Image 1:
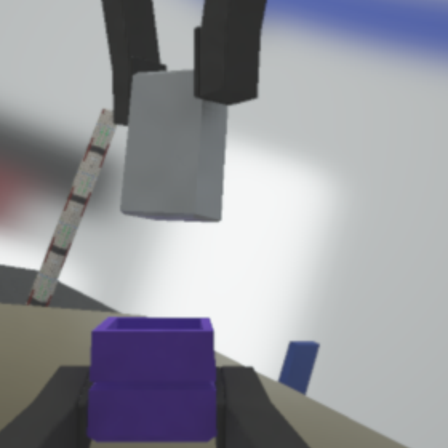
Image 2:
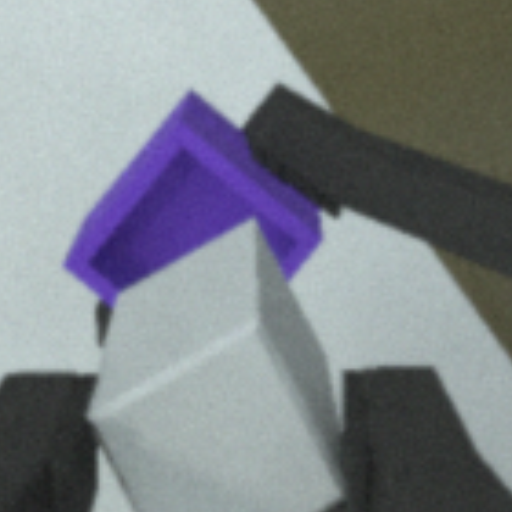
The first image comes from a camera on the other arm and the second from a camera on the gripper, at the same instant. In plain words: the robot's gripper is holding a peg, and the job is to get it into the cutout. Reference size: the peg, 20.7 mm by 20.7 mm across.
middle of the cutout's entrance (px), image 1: [156, 323]
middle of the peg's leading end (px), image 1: [172, 219]
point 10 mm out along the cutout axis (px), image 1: [157, 283]
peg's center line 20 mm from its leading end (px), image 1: [178, 145]
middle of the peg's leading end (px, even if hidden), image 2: [222, 323]
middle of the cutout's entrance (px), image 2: [192, 253]
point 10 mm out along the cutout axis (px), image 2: [187, 277]
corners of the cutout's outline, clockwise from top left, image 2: [182, 146], [298, 242], [202, 360], [86, 263]
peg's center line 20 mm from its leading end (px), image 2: [220, 385]
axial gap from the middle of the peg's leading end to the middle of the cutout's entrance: 27 mm
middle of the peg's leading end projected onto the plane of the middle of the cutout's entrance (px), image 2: [230, 250]
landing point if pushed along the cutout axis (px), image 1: [171, 325]
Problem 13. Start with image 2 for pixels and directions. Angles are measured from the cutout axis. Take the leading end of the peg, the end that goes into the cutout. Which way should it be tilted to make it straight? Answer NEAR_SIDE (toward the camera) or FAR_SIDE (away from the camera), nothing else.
NEAR_SIDE
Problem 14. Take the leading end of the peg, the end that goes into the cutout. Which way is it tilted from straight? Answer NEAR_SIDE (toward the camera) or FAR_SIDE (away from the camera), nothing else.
FAR_SIDE
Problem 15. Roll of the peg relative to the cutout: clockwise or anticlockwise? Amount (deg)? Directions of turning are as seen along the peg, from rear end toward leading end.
22° clockwise
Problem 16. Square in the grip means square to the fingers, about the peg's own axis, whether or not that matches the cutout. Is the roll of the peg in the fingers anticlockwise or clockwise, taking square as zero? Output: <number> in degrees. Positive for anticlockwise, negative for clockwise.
28
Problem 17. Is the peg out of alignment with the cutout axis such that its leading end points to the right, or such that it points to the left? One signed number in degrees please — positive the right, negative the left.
-2
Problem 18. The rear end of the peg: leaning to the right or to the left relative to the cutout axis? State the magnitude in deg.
2° right
